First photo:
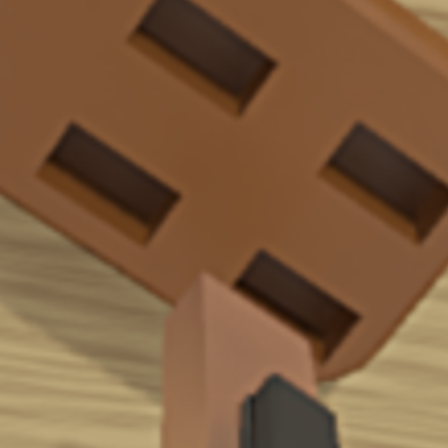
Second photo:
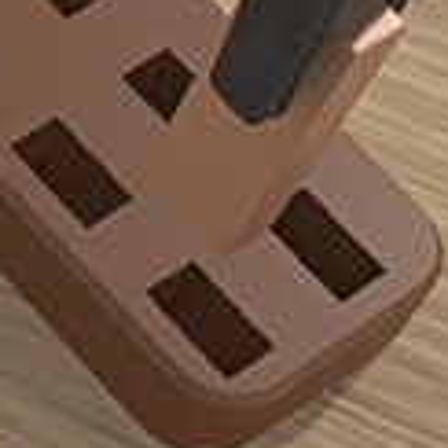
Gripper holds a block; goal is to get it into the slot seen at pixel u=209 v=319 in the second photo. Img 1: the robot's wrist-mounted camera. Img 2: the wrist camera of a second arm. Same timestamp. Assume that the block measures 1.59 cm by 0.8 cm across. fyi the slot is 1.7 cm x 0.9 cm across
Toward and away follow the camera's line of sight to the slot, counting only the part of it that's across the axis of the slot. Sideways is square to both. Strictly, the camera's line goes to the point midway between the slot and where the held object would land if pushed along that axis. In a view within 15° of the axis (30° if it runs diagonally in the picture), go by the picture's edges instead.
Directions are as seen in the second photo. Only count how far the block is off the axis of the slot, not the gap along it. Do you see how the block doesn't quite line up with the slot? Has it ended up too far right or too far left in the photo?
It's ended up too far left.
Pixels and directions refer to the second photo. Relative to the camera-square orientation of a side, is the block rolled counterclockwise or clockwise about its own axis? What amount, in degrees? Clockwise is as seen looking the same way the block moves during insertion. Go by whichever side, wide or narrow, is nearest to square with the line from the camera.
23° clockwise
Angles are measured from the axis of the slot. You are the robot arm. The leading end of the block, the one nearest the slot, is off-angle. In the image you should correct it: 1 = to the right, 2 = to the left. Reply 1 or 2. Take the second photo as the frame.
1
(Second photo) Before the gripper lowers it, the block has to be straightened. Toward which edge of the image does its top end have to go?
Left
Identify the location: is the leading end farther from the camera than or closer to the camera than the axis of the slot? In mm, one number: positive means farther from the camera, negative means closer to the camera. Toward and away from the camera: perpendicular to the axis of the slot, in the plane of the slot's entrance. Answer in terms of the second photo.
3.7
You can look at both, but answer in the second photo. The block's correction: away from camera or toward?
Toward the camera.
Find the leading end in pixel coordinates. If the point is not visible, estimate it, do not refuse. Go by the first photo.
x=236, y=330
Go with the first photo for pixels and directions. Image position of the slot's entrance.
x=292, y=307
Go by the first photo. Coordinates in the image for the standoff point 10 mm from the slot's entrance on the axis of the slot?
x=293, y=339
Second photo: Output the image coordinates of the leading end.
x=204, y=202
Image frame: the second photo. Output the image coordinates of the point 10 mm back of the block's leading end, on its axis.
x=229, y=161
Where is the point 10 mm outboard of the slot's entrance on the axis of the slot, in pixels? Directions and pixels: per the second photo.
x=230, y=282
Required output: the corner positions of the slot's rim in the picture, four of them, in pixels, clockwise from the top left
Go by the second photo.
x=144, y=291, x=192, y=259, x=276, y=347, x=227, y=381
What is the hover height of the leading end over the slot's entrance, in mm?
18.4
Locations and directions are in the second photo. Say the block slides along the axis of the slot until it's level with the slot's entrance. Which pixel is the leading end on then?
x=167, y=274
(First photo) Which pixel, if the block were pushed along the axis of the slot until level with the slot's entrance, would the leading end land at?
x=238, y=271
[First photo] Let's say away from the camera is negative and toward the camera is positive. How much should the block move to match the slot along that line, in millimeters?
-5.2 mm
